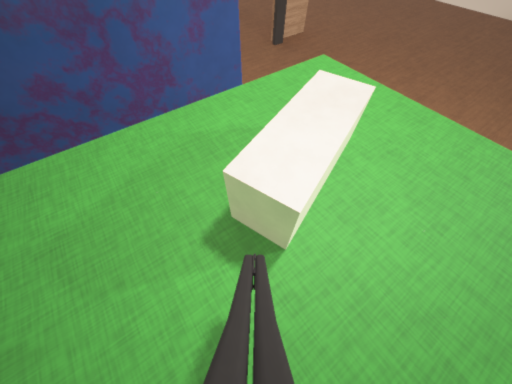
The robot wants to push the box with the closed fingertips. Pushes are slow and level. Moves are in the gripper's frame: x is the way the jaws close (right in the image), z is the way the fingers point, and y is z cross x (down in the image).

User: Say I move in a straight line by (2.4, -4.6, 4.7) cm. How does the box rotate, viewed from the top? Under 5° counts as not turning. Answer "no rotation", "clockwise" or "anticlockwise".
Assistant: no rotation

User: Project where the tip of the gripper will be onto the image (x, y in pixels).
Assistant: (290, 171)

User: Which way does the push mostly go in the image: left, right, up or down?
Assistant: up

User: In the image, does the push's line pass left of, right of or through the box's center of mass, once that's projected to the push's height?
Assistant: Through it

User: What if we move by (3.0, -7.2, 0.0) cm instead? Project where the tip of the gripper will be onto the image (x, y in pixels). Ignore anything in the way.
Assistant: (318, 128)

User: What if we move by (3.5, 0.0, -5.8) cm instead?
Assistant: (375, 371)

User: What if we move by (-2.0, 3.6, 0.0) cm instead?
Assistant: (219, 315)

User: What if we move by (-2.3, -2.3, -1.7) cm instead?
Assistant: (203, 233)
